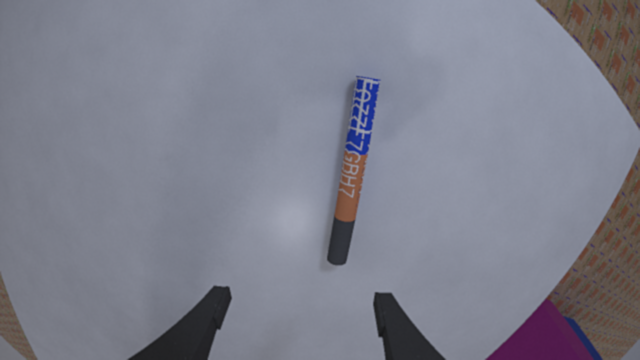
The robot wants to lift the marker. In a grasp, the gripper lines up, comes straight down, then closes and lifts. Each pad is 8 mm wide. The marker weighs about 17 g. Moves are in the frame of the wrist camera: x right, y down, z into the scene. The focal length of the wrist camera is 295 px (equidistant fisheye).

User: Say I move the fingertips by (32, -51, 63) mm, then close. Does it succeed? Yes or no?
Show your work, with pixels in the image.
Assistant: Open fingertips: (303, 186) and (405, 187)
Their height above the table: 20 mm
Way in: clear.
Between the pads: nothing. They close 4 mm short of it.
Answer: No

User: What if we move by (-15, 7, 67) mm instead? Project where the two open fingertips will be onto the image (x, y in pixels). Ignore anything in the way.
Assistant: (237, 266) and (334, 271)

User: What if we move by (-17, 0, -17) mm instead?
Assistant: (186, 301) and (341, 314)

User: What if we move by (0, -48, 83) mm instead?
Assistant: (261, 189) and (355, 191)

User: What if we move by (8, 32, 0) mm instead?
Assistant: (251, 348) and (385, 351)

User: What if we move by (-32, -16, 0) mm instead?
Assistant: (171, 257) and (306, 268)

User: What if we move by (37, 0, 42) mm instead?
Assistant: (309, 269) and (418, 269)

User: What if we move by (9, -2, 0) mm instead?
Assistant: (249, 289) and (392, 292)

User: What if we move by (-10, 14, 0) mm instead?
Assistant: (215, 315) and (352, 324)
